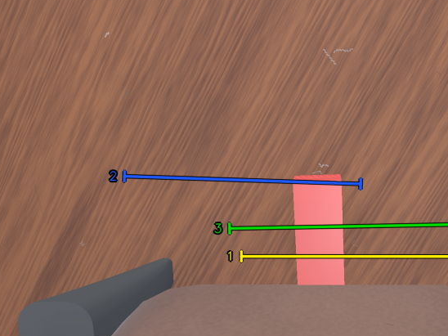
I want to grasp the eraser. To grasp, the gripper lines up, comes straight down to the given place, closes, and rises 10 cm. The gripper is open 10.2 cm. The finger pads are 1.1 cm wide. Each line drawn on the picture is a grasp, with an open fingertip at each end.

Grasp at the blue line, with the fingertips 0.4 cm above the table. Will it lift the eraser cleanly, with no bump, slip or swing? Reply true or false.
false
